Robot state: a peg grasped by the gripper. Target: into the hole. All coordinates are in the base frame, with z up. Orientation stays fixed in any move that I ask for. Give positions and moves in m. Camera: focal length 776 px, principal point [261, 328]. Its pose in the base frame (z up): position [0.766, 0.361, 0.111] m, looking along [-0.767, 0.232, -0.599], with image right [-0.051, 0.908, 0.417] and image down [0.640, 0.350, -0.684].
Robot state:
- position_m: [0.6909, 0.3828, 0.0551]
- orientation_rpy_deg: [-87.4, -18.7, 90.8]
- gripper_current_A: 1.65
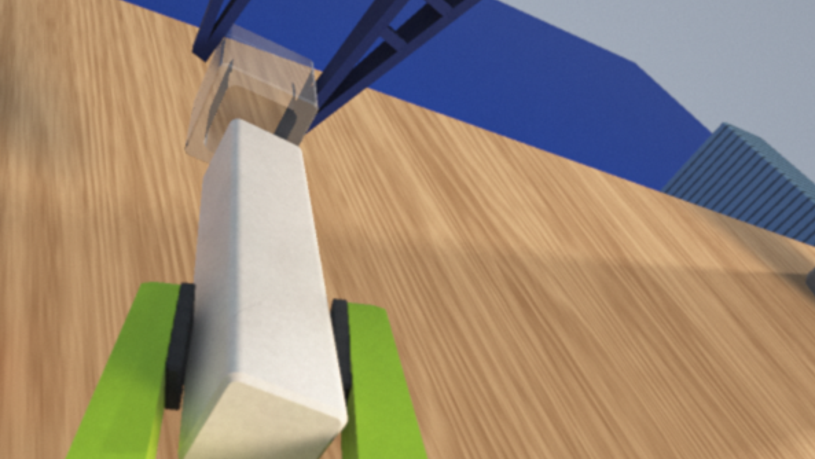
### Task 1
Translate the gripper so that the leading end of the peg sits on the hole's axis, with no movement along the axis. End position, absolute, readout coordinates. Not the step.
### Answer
[0.6910, 0.3832, 0.0522]
